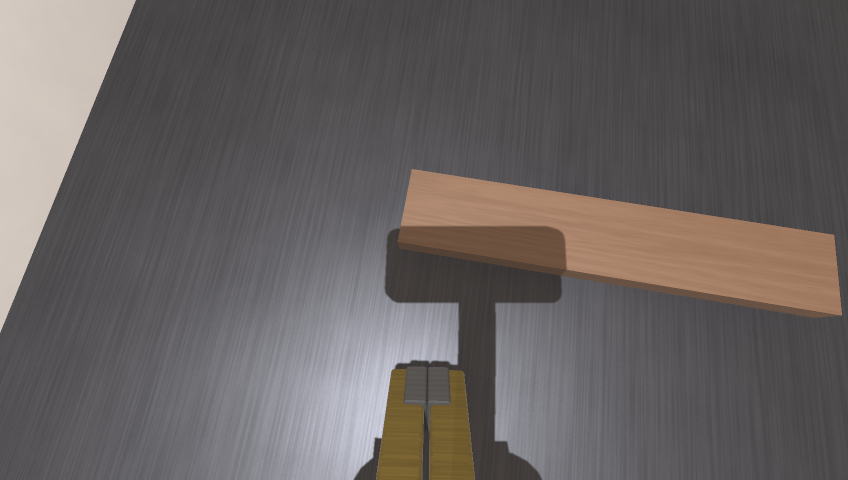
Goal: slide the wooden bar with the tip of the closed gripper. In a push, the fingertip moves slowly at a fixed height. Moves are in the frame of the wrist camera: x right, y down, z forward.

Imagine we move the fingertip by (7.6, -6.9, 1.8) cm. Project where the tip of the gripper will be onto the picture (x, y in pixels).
(593, 215)

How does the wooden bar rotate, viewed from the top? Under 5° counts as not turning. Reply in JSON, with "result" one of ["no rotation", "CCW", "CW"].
{"result": "CW"}
